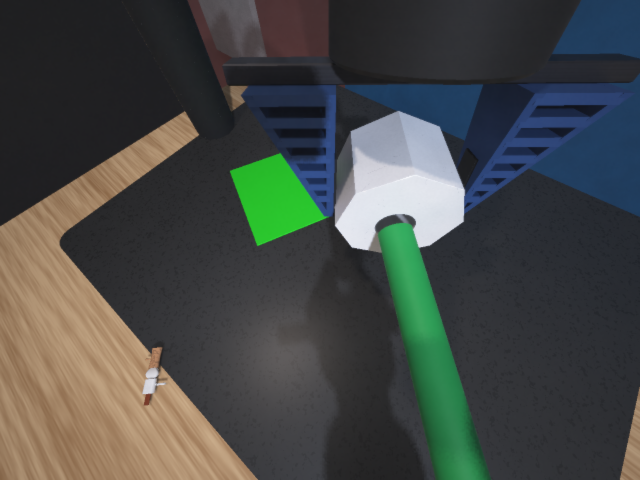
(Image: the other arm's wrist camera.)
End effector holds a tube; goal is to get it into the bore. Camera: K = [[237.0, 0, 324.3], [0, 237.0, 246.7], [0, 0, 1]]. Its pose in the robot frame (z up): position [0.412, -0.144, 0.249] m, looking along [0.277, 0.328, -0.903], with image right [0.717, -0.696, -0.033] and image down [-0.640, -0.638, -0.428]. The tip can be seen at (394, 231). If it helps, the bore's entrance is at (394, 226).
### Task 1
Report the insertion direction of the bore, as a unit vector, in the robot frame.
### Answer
[0.70, 0.71, -0.09]

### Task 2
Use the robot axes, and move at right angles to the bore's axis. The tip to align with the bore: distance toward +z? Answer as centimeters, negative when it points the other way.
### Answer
0.25

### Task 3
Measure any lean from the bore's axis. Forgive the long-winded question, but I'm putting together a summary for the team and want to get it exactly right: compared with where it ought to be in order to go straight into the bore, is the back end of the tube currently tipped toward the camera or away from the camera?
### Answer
Away

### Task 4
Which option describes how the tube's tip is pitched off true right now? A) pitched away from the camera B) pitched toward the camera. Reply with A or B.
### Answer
B

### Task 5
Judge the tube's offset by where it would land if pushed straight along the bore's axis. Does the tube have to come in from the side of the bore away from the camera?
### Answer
Yes

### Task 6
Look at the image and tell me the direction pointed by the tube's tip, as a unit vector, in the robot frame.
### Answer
[0.61, 0.79, 0.01]

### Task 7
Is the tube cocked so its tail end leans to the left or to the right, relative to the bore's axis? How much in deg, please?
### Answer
Right, 4.8°

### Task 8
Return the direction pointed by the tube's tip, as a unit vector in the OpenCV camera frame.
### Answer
[-0.12, -0.90, 0.42]

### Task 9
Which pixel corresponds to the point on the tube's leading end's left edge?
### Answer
(377, 236)

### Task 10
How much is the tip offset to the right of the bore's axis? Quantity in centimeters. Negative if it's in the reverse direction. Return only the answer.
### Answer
-0.05

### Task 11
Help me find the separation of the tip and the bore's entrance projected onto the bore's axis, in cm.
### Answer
0.14 cm

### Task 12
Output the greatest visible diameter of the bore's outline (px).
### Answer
42 px

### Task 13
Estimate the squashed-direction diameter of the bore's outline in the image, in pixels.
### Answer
22 px

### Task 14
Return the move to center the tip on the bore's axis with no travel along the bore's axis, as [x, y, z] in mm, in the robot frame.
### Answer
[-0.1, 0.4, 2.5]

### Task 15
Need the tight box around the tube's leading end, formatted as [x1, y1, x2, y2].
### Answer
[377, 223, 412, 239]

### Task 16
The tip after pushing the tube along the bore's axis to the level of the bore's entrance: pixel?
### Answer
(394, 229)

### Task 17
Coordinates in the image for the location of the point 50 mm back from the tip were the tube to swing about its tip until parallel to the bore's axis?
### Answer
(414, 343)

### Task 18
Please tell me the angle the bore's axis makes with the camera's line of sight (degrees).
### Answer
56.1°

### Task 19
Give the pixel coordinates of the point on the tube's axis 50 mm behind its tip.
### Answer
(425, 343)
